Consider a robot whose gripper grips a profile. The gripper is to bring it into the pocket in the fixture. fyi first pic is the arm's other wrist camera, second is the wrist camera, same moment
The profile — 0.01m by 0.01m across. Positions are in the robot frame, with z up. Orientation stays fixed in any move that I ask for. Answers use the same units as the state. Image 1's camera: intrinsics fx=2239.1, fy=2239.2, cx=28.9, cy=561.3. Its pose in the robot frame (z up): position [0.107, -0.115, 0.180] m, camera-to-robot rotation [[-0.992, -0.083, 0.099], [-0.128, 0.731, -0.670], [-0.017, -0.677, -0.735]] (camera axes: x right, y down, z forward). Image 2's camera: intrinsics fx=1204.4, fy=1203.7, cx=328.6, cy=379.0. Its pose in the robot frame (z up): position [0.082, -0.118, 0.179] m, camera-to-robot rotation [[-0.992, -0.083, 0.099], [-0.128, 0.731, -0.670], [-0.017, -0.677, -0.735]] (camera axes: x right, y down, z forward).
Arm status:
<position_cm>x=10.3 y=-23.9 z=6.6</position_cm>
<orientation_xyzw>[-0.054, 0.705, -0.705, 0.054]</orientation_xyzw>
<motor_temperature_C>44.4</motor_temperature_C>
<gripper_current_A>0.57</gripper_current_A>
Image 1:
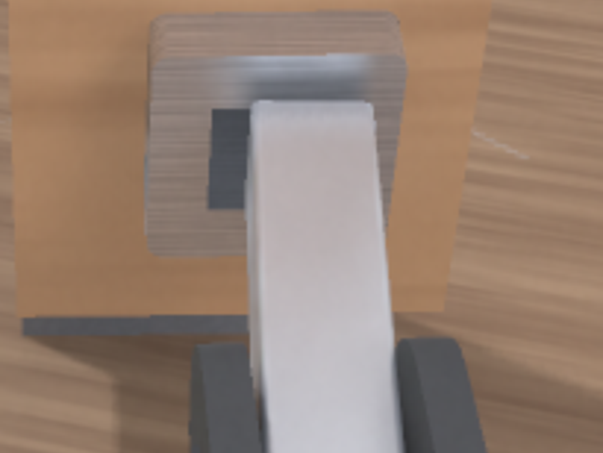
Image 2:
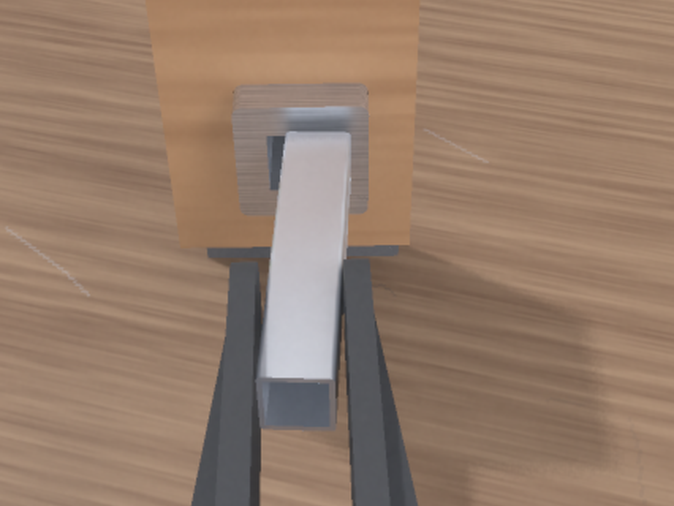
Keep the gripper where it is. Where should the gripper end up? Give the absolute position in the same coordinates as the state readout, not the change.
x=10.3 y=-23.9 z=6.6

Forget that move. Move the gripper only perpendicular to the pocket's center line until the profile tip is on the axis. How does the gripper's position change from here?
x=0.3 y=0.0 z=-0.2
